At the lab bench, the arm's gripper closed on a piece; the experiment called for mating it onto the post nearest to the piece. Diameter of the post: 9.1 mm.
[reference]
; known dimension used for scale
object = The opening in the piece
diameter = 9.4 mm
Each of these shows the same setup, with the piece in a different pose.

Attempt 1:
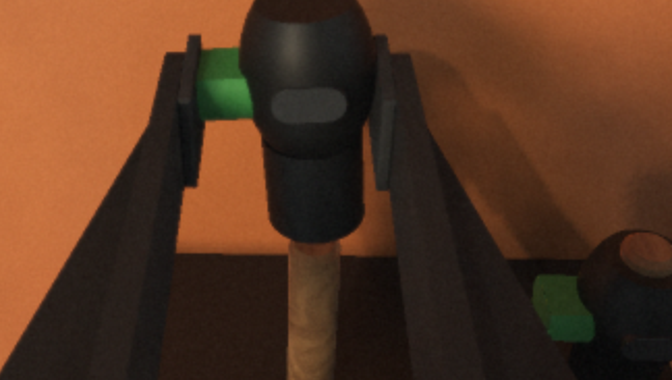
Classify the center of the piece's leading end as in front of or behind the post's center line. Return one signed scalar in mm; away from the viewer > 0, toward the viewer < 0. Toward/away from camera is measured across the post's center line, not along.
-3.9
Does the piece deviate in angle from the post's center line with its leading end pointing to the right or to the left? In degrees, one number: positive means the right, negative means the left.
4
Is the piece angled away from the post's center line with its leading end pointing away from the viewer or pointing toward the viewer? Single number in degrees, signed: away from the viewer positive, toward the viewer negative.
-2
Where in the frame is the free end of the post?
(314, 241)
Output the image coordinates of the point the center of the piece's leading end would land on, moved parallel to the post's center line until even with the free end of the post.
(314, 258)
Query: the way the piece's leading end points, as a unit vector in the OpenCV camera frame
[0.09, 0.86, 0.50]
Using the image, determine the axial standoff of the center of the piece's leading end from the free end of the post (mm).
10.4

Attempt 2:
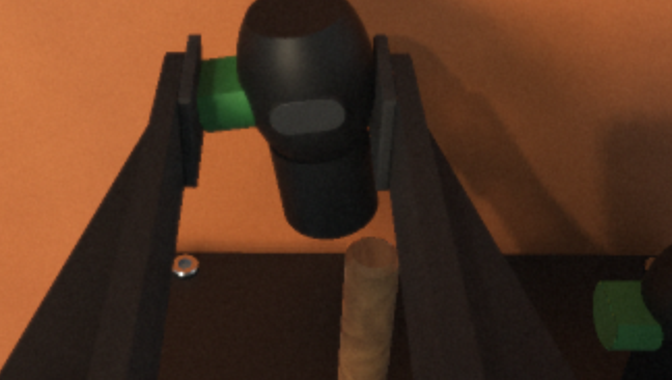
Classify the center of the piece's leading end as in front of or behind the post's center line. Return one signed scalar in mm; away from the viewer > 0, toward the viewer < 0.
2.9
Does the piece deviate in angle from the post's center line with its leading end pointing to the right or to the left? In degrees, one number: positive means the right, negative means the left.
9
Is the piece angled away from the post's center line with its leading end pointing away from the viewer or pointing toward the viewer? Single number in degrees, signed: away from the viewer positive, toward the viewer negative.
2
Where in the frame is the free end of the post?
(373, 252)
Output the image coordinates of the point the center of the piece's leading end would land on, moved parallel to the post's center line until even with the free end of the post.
(329, 235)
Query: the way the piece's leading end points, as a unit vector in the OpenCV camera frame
[0.19, 0.80, 0.57]
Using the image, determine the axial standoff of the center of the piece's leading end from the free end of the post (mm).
7.1

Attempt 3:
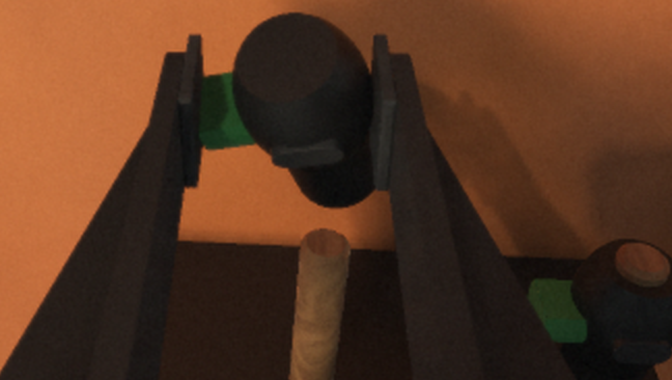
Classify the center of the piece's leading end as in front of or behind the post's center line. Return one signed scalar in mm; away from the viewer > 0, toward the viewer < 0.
3.4
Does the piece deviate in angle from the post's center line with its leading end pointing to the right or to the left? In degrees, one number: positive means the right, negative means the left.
13
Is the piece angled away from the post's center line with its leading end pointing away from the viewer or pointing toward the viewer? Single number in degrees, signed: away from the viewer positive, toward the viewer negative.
27
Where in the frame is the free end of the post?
(325, 242)
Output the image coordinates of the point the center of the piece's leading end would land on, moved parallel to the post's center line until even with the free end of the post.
(331, 229)
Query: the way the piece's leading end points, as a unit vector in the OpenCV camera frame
[0.27, 0.49, 0.83]
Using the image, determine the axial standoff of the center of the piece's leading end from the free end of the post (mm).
15.4

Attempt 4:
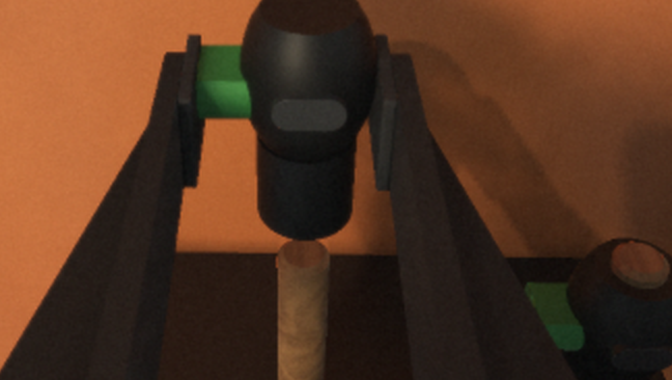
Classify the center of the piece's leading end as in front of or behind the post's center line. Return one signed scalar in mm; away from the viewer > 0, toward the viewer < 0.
0.0
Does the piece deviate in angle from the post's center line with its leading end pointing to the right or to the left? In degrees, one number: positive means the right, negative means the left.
0
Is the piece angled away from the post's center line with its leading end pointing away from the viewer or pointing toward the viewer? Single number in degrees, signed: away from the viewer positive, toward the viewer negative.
0
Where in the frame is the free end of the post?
(303, 252)
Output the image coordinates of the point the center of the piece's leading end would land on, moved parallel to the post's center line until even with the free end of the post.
(303, 252)
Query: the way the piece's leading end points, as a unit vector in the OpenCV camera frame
[0.02, 0.82, 0.58]
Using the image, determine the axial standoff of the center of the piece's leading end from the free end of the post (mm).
10.8

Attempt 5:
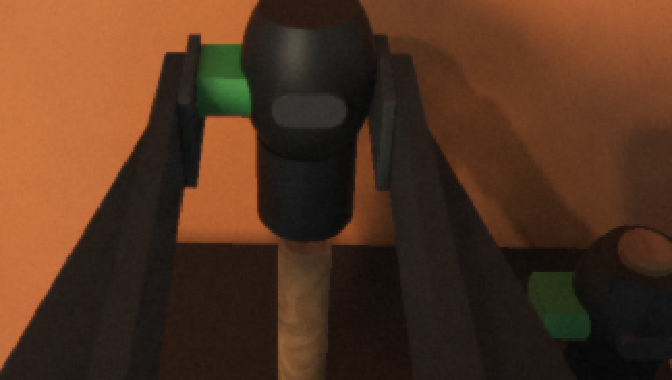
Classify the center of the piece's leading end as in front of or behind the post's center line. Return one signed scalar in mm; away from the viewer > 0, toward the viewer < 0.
0.0
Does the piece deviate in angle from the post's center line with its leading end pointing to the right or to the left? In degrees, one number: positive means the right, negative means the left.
0
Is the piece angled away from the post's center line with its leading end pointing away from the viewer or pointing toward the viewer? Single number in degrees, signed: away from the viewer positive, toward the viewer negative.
-2
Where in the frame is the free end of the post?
(304, 239)
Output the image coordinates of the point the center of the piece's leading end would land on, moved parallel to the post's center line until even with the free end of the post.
(304, 239)
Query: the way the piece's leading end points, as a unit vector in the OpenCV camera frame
[0.02, 0.84, 0.55]
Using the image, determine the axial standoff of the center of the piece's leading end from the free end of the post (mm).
7.0

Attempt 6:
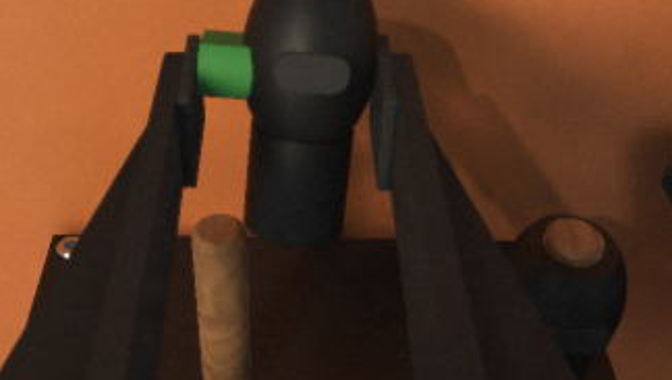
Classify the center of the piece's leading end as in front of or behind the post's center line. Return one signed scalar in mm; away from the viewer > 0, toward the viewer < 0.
-3.8
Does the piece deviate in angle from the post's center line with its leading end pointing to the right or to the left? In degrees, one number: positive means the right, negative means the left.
-6
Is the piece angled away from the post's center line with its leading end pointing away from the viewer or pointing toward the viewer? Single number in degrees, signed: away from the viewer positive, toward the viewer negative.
-20
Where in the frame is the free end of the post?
(218, 228)
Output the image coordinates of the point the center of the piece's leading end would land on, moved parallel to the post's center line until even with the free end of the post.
(292, 244)
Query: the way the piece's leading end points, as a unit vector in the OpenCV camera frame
[-0.08, 0.96, 0.26]
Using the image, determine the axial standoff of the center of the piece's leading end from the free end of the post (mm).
4.4
